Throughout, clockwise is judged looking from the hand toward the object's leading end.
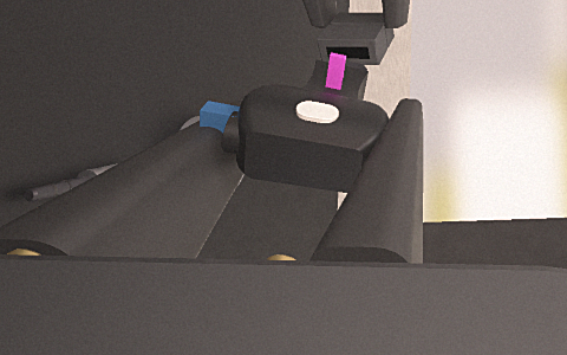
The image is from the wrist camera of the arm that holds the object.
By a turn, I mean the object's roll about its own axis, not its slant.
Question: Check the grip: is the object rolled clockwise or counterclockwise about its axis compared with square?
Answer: clockwise

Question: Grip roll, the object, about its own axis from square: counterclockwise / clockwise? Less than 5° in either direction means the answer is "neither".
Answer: clockwise
